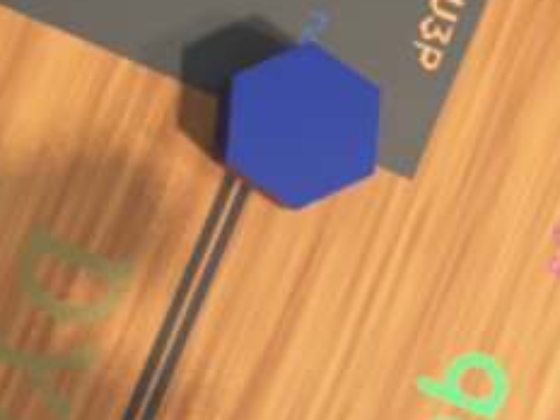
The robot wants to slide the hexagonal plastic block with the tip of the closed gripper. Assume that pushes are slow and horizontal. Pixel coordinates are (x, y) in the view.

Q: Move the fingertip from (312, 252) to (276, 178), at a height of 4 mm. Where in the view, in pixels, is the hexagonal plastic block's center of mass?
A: (294, 126)

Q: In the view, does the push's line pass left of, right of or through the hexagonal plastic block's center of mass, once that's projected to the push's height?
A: Left of it

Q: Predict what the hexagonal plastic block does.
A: It slides, and turns clockwise by about 20° (seen from above).
